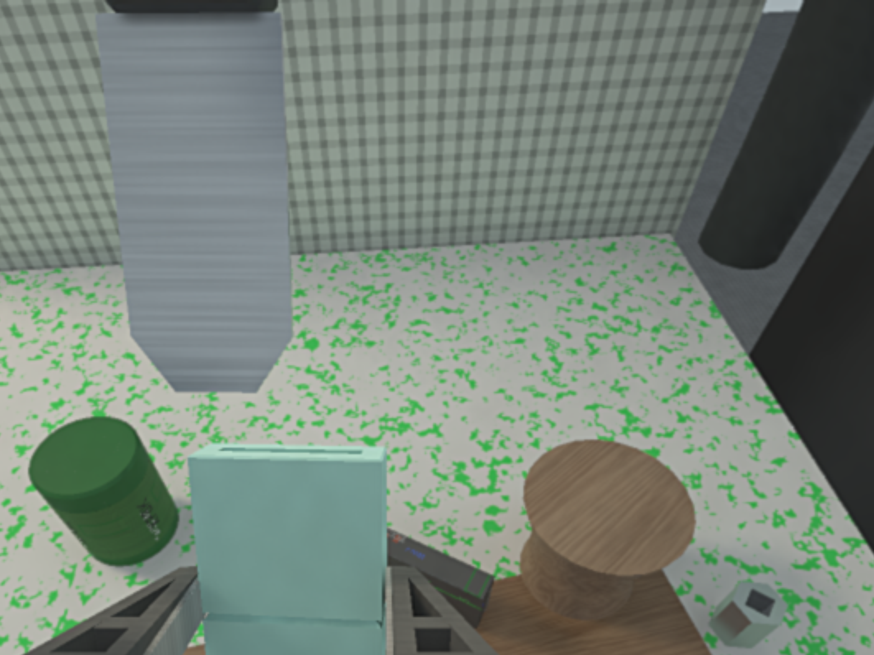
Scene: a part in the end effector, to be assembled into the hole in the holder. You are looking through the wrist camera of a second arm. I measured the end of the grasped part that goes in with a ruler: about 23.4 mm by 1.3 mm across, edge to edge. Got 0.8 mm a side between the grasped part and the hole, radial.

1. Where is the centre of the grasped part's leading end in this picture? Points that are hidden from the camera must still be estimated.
[216, 392]

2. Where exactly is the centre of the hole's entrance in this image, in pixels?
[290, 450]

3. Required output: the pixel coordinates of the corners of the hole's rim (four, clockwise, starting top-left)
[217, 451], [223, 447], [363, 450], [361, 454]

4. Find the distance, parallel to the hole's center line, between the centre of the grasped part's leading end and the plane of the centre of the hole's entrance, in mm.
11 mm

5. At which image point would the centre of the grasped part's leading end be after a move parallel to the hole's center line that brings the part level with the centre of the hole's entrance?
[222, 467]

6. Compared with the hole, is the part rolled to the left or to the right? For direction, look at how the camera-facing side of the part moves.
Right

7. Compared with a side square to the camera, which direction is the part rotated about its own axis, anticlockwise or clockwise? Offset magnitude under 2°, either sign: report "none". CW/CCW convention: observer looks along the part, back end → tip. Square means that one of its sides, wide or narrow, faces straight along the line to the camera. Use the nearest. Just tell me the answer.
Clockwise

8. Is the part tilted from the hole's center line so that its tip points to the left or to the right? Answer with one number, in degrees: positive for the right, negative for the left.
-0.3

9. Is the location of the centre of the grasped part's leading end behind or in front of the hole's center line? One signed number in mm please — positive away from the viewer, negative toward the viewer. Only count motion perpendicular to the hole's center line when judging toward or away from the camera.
-10
